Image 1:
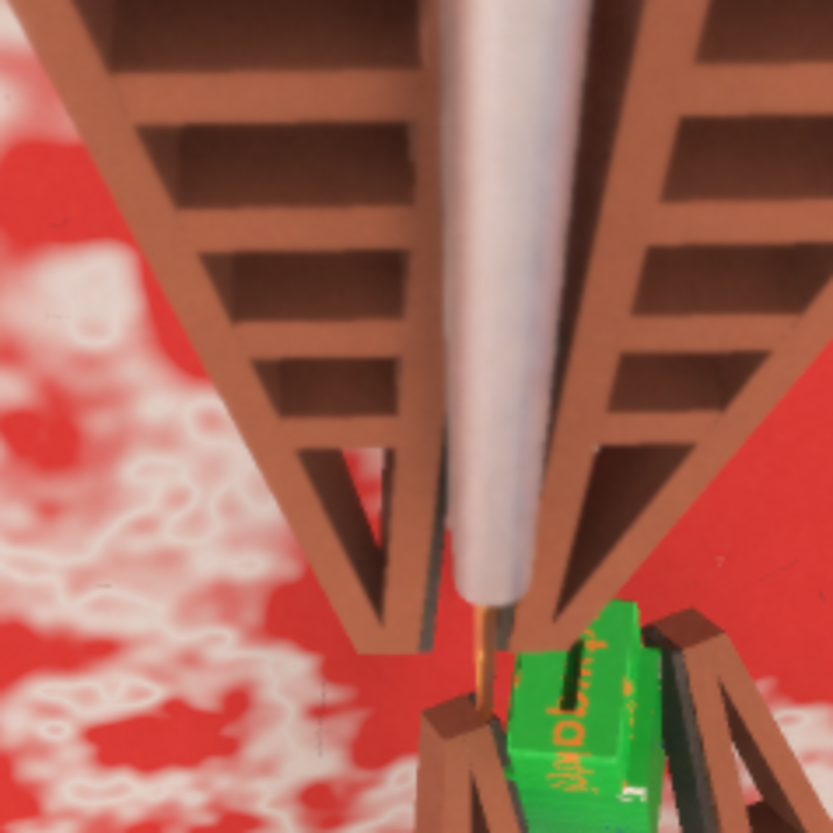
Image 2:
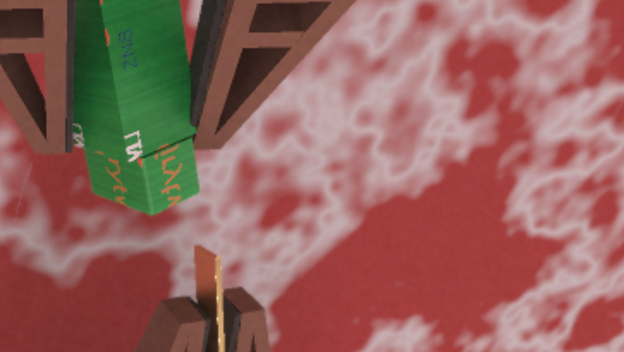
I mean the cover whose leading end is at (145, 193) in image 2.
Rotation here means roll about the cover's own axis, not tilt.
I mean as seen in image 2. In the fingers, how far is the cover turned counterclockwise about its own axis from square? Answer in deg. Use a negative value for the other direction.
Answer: 32

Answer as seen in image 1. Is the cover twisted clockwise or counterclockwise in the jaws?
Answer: clockwise
